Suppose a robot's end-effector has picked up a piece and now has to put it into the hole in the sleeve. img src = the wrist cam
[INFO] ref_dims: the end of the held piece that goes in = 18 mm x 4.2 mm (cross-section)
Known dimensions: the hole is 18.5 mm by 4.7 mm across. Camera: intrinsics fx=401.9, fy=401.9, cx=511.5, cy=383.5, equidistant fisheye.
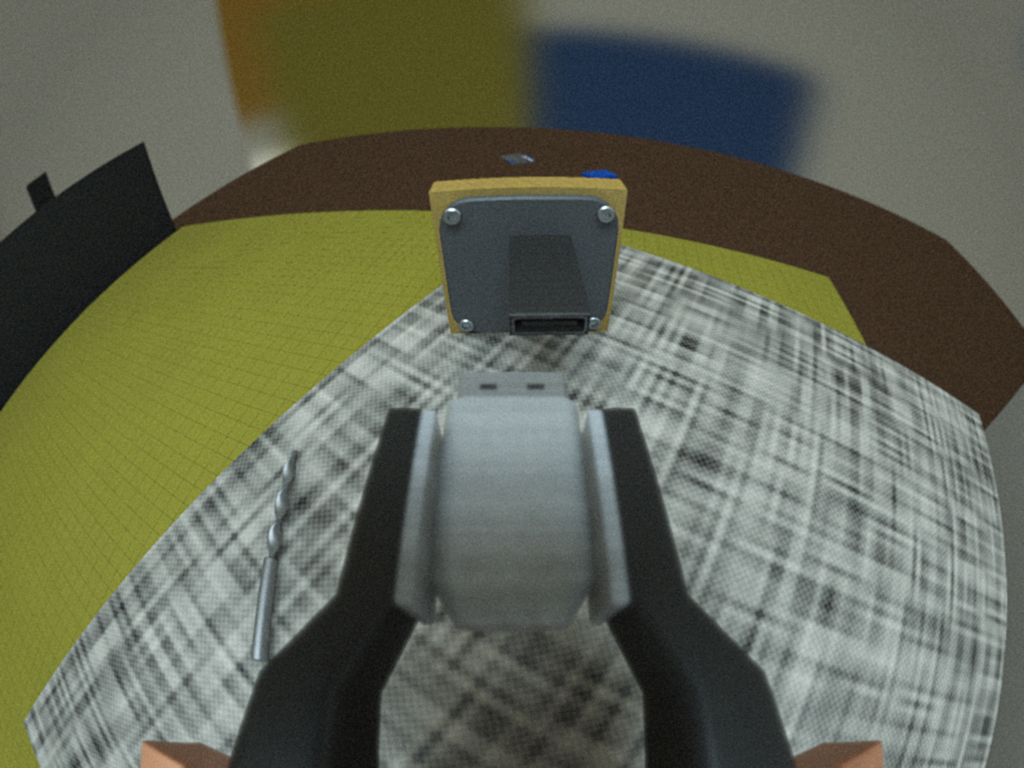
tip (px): [512, 379]
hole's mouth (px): [549, 325]
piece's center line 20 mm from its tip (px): [512, 479]
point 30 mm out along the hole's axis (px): [559, 416]
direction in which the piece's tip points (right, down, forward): [0.00, -0.73, 0.68]
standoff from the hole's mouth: 32.5 mm
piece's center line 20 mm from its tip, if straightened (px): [512, 479]
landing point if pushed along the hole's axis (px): [512, 280]
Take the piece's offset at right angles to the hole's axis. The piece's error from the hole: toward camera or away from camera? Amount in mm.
Toward camera, 14.6 mm.
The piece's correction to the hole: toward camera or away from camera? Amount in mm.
Away from camera, 14.6 mm.
